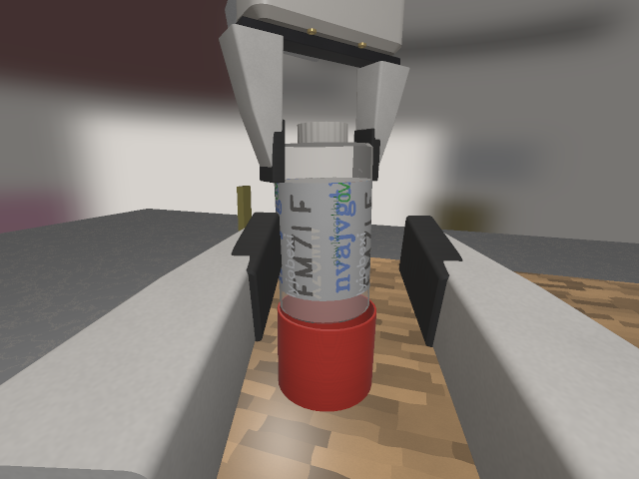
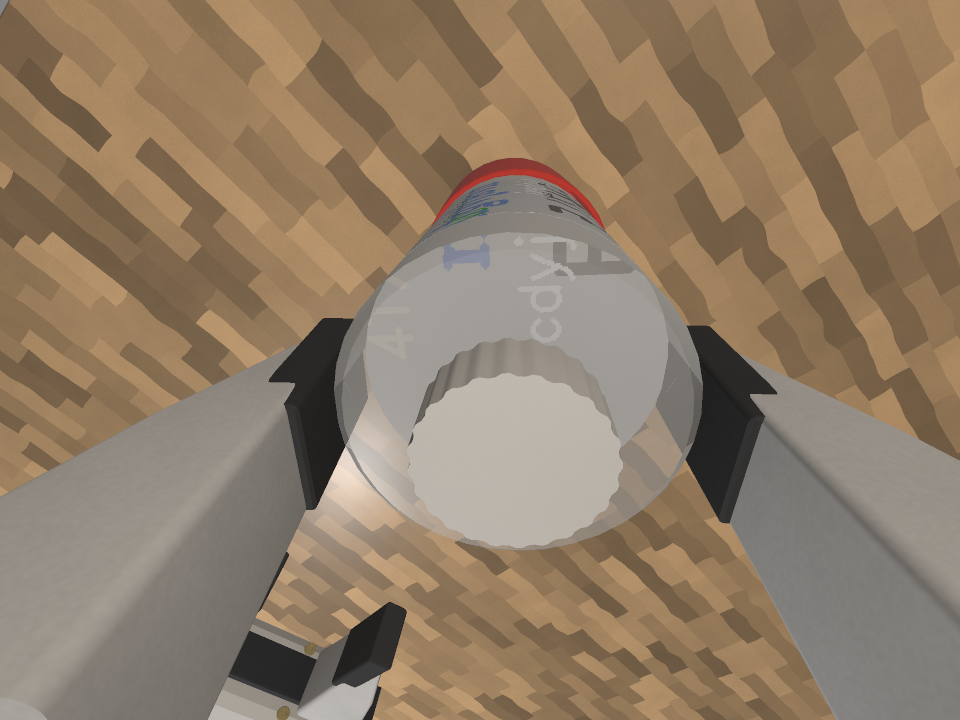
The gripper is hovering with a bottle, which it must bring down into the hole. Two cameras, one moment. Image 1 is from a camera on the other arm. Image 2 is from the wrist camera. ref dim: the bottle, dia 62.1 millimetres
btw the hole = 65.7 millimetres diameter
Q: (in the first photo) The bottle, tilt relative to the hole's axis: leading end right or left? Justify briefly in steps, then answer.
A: Leading end at [324, 303]
50 mm back along its center line: [323, 234]
If it were straight, that would be at [326, 234]
The difference has a component of 2.7 px left
At about 1.5 px/mm, that's 2.7 / 1.5 = 1.8 mm
Its tail end leans asin(1.8 / 50) = 2° that way, so its leading end points right
Answer: Right
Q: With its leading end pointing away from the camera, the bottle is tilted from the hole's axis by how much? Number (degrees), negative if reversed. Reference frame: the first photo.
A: 0
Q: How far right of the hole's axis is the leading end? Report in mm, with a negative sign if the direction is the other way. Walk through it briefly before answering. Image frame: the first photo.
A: Leading end at [324, 303], hole at [326, 305]
Gap along the axis ≈ 1.2 mm
Pushed straight in, it lands at [324, 305]
Its miss has a component of 2.3 px left
Scale that way ≈ 1.43 px/mm
Offset = 2.3 / 1.43 = 1.6 mm
Answer: -1.6
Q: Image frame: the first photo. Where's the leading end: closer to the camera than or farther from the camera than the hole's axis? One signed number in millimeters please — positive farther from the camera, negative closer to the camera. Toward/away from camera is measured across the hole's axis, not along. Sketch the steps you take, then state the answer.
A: The first photo: leading end at [324, 303], hole at [326, 305]
The second photo: leading end at [513, 264], hole at [516, 267]
Let g be the gap along the axis, d the offset away from the first photo's camera, and s the offset to the right in the first photo
s ≈ -1.6 mm
In the first photo it looks 1.4 mm out along the axis: 0.9 g + 0.43 d = 1.4
In the second photo it looks -1.3 mm out along the axis: 0.27 g - 0.7 d + 0.66 s = -1.3
Solving: g = 1.2 mm, d = 0.8 mm
Answer: 0.8
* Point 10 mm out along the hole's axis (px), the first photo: [327, 292]
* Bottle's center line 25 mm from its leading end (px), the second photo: [513, 283]
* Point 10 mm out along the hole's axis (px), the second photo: [517, 275]
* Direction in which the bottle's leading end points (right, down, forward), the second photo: [0.07, -0.43, 0.90]
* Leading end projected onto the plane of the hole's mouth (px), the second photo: [513, 263]
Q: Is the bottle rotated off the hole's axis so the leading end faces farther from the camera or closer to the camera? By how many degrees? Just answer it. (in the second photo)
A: 1 deg farther
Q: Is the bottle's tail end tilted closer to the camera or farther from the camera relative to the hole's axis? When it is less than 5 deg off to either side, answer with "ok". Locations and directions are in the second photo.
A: ok
